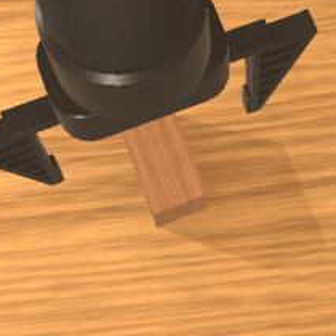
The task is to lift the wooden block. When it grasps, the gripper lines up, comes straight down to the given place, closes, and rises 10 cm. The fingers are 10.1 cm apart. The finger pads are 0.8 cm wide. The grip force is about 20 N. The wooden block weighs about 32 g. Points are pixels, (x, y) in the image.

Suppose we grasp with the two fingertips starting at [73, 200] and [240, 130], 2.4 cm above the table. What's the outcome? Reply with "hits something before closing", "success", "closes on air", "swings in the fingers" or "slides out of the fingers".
success
